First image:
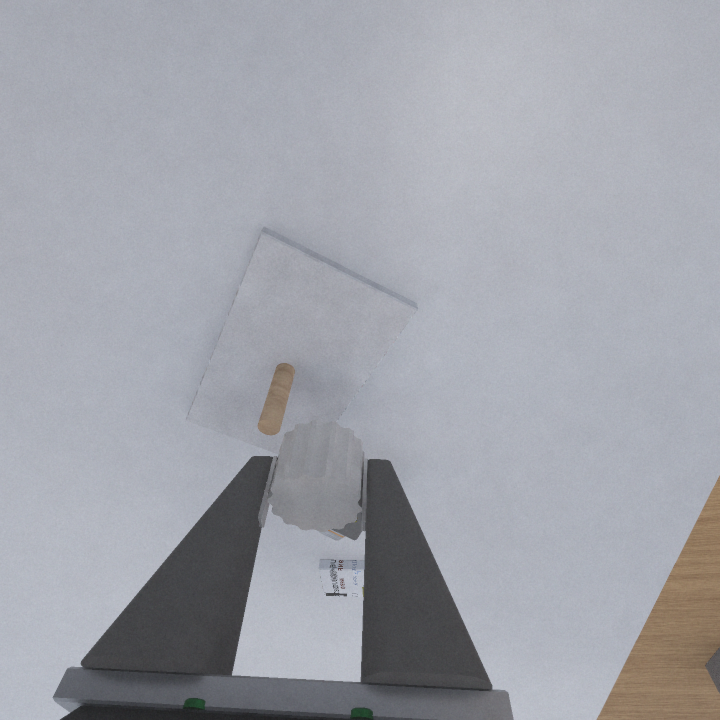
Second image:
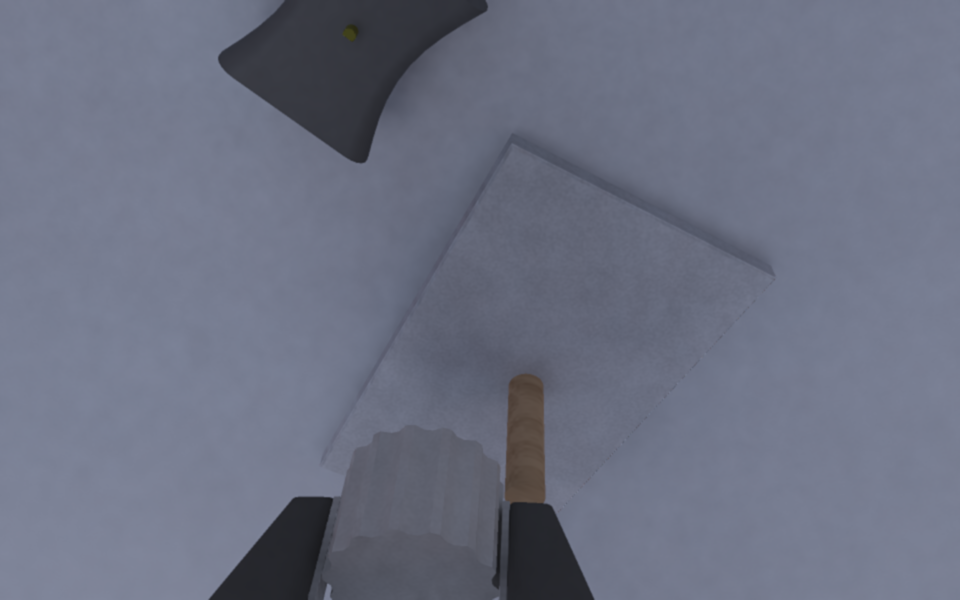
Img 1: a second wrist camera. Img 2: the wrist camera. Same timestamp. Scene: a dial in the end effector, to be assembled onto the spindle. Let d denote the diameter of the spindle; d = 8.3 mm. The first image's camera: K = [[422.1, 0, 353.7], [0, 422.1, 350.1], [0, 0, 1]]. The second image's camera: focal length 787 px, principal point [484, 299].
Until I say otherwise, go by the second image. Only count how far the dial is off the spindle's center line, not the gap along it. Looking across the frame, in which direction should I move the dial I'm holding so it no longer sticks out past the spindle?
To the right.
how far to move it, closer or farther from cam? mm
farther, 6 mm
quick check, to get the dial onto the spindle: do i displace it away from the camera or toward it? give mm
away from the camera, 6 mm
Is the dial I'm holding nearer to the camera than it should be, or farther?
It's nearer than it should be.
